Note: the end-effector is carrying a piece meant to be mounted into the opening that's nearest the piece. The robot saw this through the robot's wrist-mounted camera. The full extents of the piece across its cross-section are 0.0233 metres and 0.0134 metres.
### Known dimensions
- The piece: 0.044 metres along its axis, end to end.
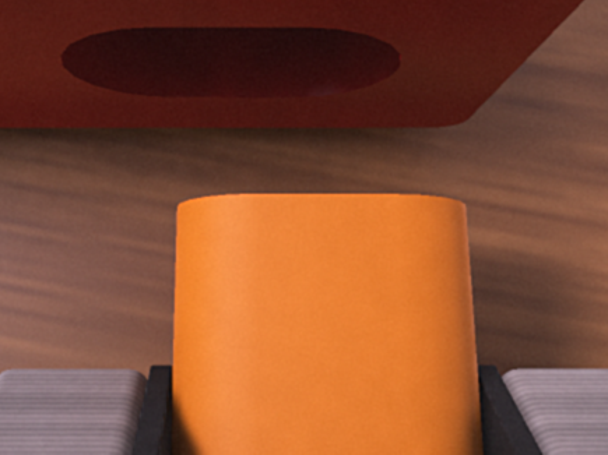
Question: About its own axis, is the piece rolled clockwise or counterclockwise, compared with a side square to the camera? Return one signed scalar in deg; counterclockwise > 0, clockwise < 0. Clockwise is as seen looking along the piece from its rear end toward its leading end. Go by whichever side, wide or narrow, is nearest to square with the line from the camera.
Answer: -5

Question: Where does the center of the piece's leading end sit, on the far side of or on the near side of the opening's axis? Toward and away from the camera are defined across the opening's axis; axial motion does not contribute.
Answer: far side

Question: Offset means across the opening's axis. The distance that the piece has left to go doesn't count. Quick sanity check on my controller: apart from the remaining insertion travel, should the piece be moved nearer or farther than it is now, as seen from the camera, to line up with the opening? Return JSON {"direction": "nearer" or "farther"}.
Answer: {"direction": "nearer"}
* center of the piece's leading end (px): (320, 208)
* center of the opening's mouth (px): (231, 66)
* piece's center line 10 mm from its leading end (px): (322, 335)
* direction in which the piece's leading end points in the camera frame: [0.00, -0.96, 0.28]
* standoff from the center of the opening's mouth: 10.4 mm
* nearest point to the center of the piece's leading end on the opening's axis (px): (230, 197)
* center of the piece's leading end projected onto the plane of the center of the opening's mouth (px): (317, 87)
